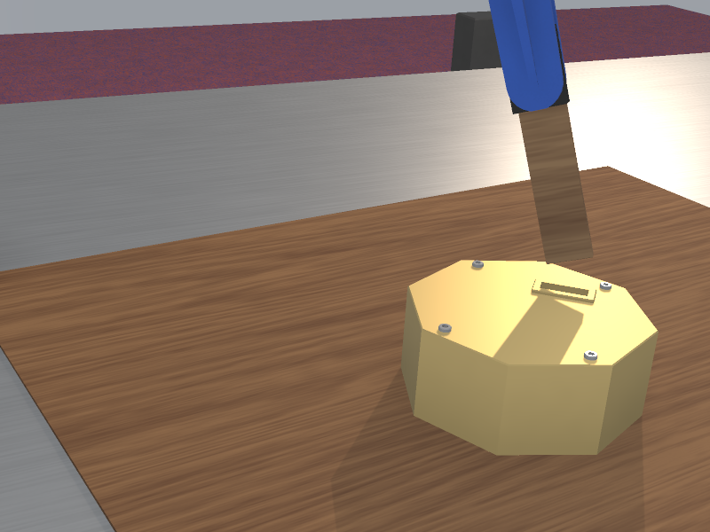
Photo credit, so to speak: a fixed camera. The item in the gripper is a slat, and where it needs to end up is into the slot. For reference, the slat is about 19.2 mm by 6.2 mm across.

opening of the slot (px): (564, 288)
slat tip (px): (569, 259)
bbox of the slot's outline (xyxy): [539, 281, 589, 296]
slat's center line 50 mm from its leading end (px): (548, 141)
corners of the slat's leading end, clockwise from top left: (547, 261), (593, 254), (593, 257), (546, 264)
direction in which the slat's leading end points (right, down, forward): [0.21, 0.96, 0.17]
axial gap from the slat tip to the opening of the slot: 9 mm
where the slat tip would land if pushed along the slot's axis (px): (566, 279)
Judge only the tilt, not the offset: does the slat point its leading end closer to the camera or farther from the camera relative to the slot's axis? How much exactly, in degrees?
closer, 10°
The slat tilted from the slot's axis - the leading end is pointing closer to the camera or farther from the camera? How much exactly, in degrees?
closer, 10°
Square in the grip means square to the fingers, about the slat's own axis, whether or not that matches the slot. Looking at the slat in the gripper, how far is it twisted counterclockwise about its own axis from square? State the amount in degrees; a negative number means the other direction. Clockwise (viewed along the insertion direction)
2
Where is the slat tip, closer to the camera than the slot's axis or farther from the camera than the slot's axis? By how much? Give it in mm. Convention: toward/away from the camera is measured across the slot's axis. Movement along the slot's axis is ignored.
farther, 10 mm
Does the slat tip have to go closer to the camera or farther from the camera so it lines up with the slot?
closer
